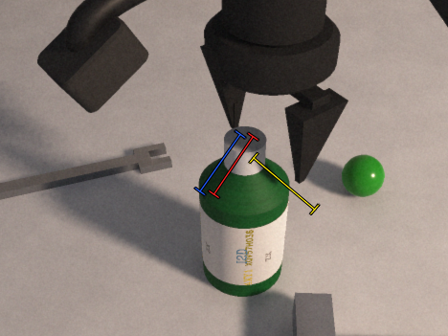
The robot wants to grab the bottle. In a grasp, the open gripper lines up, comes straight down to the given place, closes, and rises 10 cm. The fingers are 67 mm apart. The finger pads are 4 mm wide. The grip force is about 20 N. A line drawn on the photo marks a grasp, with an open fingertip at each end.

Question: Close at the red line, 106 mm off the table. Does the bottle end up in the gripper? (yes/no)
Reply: yes
